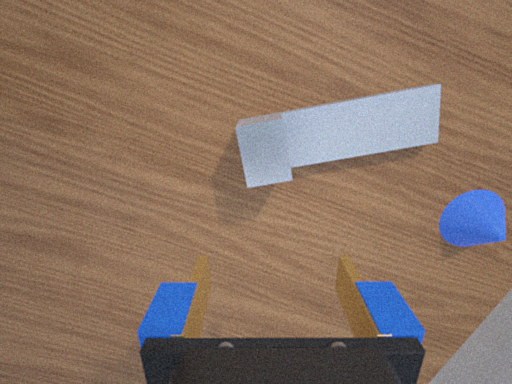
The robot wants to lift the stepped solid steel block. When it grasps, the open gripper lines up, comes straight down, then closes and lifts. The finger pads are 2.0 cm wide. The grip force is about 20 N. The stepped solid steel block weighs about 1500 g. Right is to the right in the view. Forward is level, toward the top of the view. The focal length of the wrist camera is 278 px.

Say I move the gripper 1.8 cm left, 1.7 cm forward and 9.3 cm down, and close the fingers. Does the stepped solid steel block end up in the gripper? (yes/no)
no

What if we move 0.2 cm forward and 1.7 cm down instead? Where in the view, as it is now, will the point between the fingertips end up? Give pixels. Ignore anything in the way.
(271, 249)

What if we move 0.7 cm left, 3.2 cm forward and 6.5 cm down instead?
(258, 170)
